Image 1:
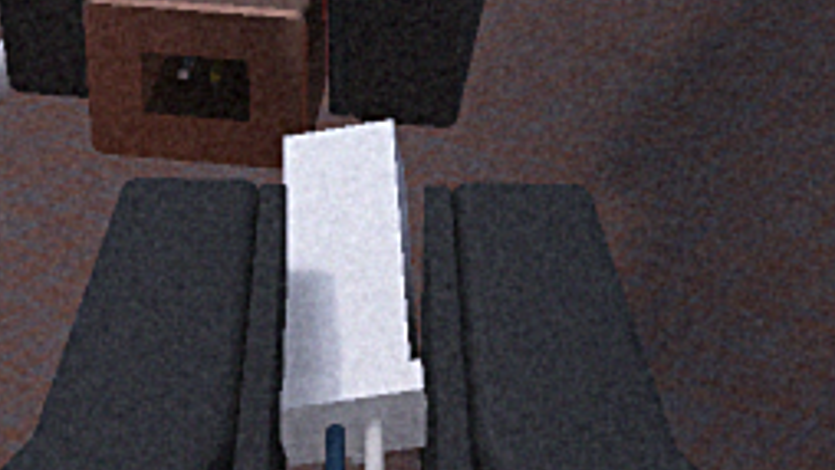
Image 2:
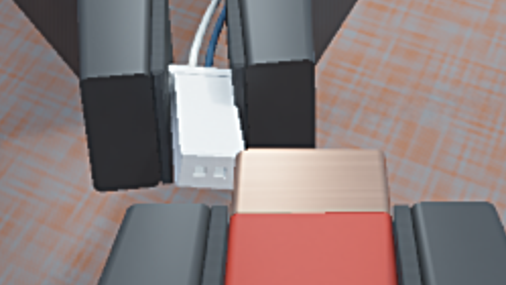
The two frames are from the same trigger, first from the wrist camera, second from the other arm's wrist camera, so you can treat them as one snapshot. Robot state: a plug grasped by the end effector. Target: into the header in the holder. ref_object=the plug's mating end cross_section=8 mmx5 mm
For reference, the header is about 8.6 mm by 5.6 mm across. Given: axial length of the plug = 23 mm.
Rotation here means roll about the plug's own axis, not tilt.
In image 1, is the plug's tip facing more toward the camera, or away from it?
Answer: away

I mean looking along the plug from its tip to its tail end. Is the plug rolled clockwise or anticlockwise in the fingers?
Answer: clockwise

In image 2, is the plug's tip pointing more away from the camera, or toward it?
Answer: toward

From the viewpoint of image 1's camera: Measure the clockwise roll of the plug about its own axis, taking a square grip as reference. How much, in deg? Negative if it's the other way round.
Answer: -11.2

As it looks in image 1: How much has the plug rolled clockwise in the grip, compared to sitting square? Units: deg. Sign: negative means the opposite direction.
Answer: -11.2

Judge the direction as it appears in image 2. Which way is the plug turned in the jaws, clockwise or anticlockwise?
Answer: clockwise
